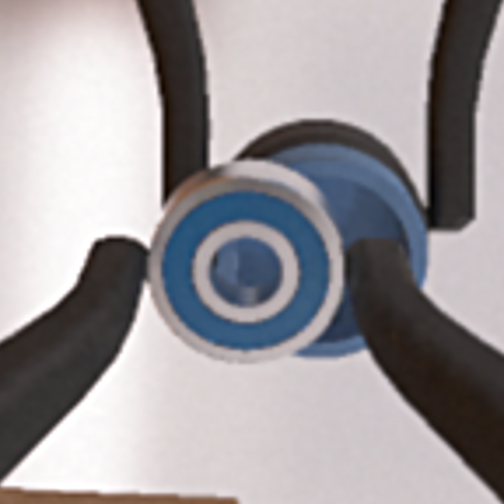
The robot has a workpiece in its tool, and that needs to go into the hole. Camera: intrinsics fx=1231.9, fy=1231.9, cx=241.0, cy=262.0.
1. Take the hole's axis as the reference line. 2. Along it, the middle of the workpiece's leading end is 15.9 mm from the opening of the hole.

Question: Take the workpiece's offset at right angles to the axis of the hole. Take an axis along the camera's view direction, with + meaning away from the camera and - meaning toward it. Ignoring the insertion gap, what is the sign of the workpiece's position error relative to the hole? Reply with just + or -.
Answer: -

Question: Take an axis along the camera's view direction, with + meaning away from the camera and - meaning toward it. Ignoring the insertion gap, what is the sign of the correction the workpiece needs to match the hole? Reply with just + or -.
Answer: +

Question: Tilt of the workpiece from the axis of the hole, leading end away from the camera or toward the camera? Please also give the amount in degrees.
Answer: 1° toward

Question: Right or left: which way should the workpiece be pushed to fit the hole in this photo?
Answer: It should be pushed to the right.

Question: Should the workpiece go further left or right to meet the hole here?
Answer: right
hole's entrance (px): (322, 261)
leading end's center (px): (247, 252)
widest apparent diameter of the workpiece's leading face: 190 px
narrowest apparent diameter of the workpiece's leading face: 179 px
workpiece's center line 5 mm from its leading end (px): (246, 264)
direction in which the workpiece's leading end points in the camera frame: [0.04, -0.32, 0.95]
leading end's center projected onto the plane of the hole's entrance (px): (247, 221)
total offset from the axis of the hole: 13 mm
